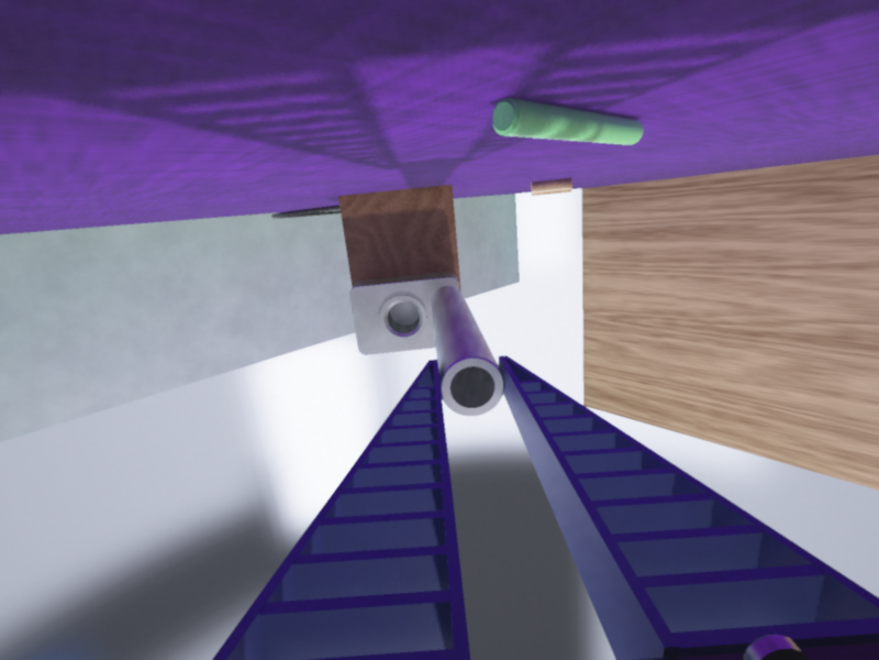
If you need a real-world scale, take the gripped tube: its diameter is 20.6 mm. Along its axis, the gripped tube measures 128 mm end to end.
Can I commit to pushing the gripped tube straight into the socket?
No. Move the gripped tube 28.4 mm to the left and 14.5 mm toward the bottom of the picture. Then guide it straight in.
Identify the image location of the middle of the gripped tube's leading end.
[448, 302]
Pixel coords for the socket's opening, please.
[403, 318]
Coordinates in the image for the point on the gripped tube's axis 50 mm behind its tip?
[454, 323]
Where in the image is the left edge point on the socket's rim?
[387, 318]
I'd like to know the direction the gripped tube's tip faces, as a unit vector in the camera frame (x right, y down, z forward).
[-0.04, -0.26, 0.97]
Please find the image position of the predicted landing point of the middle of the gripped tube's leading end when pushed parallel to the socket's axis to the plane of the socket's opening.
[446, 296]
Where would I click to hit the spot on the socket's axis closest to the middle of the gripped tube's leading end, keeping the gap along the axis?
[401, 325]
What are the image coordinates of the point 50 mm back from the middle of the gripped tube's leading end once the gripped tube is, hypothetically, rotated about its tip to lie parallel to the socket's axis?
[453, 323]
